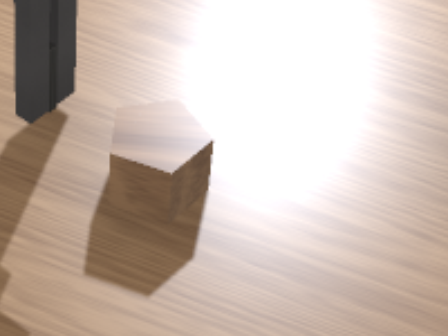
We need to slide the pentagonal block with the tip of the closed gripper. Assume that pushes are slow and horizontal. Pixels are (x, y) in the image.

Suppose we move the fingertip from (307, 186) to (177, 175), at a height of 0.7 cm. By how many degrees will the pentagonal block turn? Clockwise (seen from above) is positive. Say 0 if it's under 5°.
0
